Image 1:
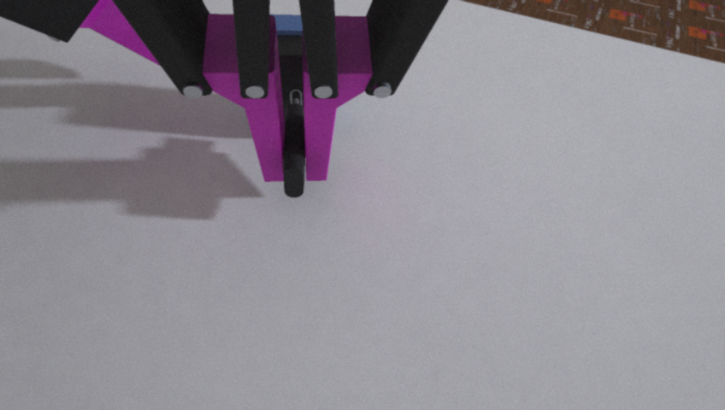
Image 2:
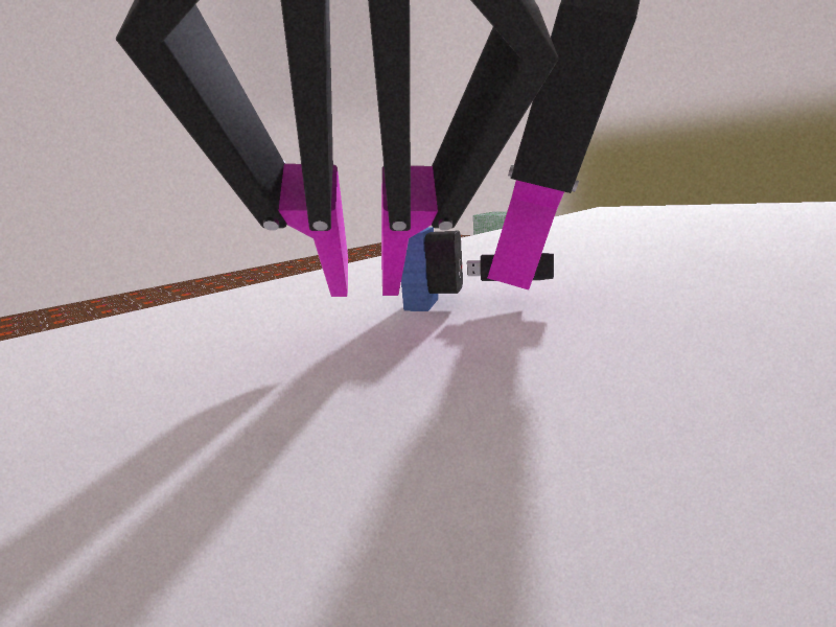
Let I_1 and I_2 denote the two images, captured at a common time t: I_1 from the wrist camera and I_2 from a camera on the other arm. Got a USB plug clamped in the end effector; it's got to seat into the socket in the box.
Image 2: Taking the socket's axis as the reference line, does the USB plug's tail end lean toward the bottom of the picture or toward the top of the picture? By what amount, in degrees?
0°
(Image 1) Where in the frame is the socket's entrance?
(296, 101)
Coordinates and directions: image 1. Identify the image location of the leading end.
(296, 107)
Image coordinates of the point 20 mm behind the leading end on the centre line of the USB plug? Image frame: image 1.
(295, 140)
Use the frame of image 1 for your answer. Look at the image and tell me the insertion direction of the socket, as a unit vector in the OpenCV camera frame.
[-0.08, -0.69, 0.72]
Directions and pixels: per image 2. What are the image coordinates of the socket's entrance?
(459, 268)
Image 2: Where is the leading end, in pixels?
(467, 268)
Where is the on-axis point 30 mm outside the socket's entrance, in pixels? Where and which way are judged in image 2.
(519, 266)
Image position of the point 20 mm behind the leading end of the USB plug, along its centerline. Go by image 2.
(507, 267)
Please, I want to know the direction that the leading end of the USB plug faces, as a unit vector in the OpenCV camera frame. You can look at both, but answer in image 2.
[-0.96, -0.01, 0.29]
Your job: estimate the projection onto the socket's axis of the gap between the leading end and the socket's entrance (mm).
3.9
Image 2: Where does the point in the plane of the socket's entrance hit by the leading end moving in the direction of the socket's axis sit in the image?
(459, 268)
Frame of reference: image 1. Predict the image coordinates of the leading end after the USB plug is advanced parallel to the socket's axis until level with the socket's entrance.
(296, 101)
